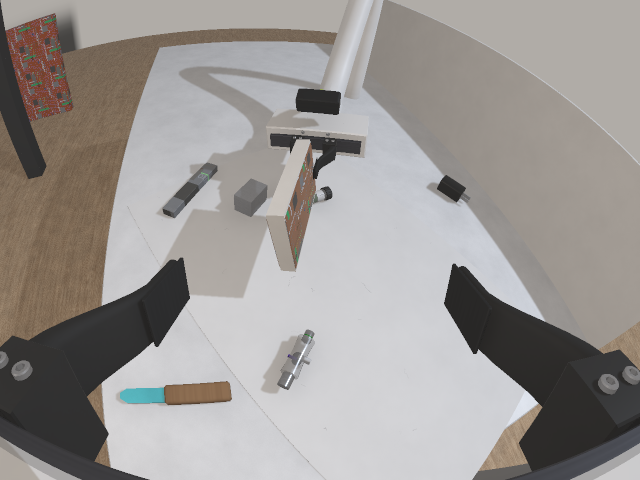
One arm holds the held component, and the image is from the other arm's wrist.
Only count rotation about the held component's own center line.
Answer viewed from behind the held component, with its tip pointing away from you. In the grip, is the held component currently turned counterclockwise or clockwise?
clockwise
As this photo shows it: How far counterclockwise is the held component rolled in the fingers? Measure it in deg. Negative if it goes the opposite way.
6
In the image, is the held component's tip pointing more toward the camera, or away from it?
toward
